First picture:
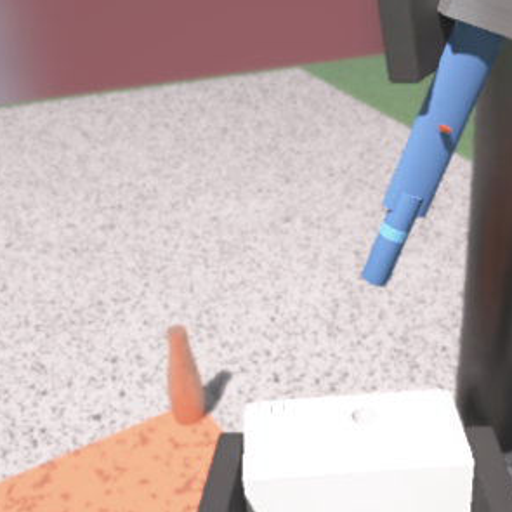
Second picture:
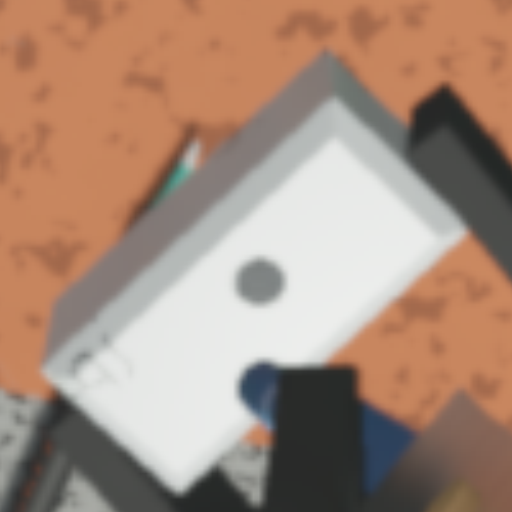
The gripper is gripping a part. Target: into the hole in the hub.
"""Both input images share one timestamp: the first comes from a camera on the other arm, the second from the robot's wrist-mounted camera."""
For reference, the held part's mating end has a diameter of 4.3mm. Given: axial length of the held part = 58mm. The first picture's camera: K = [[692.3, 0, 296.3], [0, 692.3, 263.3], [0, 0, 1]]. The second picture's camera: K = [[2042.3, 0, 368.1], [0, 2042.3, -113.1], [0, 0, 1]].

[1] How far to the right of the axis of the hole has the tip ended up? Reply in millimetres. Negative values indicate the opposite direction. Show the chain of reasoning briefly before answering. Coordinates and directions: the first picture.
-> Tip at (374, 279), hole at (364, 415)
Gap along the axis ≈ 24.8 mm
Pushed straight in, it lands at (374, 405)
Its miss has a component of 9.6 px to the right
Scale that way ≈ 6.0 px/mm
Offset = 9.6 / 6.0 = 1.6 mm
Answer: 1.6

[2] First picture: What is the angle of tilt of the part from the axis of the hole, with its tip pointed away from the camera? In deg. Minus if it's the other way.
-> -4

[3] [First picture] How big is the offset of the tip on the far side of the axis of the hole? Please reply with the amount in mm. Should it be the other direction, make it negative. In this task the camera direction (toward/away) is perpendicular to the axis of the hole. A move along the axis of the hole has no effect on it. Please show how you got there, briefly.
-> The first picture: tip at (374, 279), hole at (364, 415)
The second picture: tip at (262, 386), hole at (260, 282)
Let g be the gap along the axis, d the offset away from the first picture's camera, and s the offset to the right in the first picture
s ≈ 1.6 mm
In the first picture it looks 20.2 mm out along the axis: 0.75 g + 0.66 d - 0.01 s = 20.2
In the second picture it looks 7.7 mm out along the axis: 0.42 g - 0.74 d - 0.52 s = 7.7
Solving: g = 24.7 mm, d = 2.5 mm
Answer: 2.5

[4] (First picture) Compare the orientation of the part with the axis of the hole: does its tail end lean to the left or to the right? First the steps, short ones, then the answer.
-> Tip at (374, 279)
30 mm back along its center line: (454, 90)
If it were straight, that would be at (373, 81)
The difference has a component of 82.1 px to the right
At about 7.69 px/mm, that's 82.1 / 7.69 = 10.7 mm
Its tail end leans asin(10.7 / 30) = 21° that way, so its tip points to the left
Answer: Right
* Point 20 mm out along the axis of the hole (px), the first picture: (363, 314)
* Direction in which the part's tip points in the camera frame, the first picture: [-0.31, 0.85, 0.43]
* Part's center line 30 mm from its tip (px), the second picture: (390, 481)
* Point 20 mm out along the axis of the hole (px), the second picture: (264, 391)
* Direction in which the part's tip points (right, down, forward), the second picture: [-0.31, 0.04, 0.95]
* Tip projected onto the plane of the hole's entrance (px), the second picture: (257, 250)
